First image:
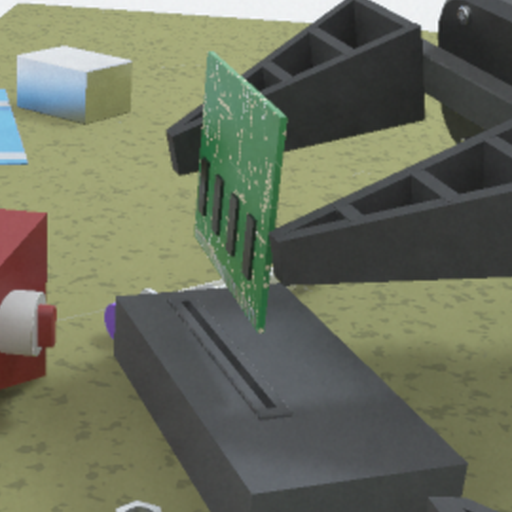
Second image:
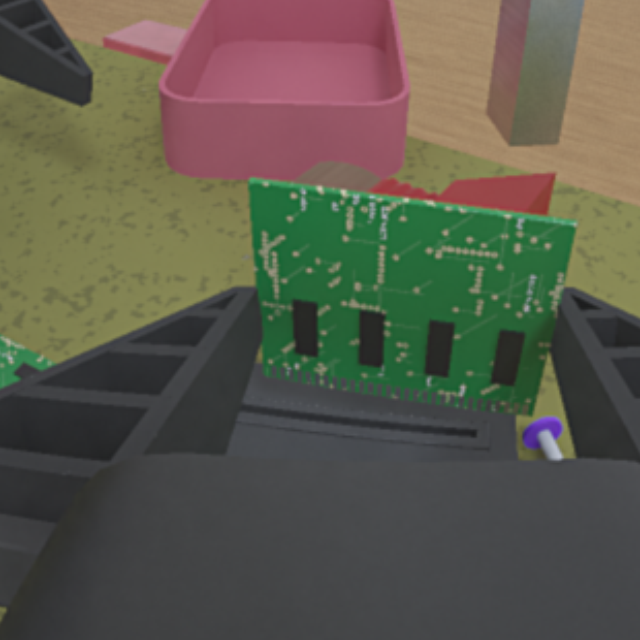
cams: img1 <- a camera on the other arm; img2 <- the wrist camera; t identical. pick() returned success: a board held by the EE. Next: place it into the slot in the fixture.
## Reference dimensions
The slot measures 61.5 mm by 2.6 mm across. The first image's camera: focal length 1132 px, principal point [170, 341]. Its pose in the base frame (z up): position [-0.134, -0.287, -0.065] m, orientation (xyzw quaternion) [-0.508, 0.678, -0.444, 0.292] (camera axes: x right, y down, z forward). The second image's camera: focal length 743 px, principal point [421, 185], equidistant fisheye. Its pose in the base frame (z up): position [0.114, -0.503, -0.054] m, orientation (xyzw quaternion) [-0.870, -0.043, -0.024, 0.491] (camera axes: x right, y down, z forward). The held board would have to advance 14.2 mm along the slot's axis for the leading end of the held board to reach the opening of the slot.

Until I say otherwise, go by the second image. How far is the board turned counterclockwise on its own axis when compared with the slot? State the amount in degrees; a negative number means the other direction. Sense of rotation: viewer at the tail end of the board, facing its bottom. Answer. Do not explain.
-5
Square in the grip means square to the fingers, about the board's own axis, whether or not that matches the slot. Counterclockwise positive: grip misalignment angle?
-8°
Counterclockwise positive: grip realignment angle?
+8°
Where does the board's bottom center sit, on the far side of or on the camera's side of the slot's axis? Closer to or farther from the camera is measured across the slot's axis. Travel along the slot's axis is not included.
camera's side
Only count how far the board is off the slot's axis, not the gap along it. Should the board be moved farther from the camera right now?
Yes
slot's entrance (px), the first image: [224, 349]
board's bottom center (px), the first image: [225, 280]
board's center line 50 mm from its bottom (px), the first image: [243, 86]
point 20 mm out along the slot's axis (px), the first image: [230, 276]
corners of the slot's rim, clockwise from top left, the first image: [180, 301], [189, 300], [277, 407], [266, 408]
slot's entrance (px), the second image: [349, 421]
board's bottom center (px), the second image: [396, 396]
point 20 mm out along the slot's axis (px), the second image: [351, 362]
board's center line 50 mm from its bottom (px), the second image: [409, 206]
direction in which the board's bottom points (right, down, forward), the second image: [-0.07, 0.85, 0.52]
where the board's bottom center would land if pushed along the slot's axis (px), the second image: [392, 436]
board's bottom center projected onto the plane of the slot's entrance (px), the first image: [221, 330]
